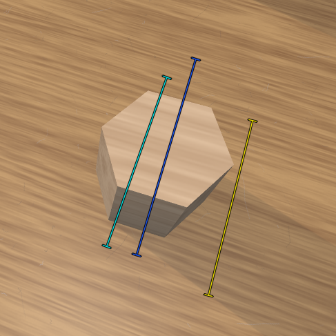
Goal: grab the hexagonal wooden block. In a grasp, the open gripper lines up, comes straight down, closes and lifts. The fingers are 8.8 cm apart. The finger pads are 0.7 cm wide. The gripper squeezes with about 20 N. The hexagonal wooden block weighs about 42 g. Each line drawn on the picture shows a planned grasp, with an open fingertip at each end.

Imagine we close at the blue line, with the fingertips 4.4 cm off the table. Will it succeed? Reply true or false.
false
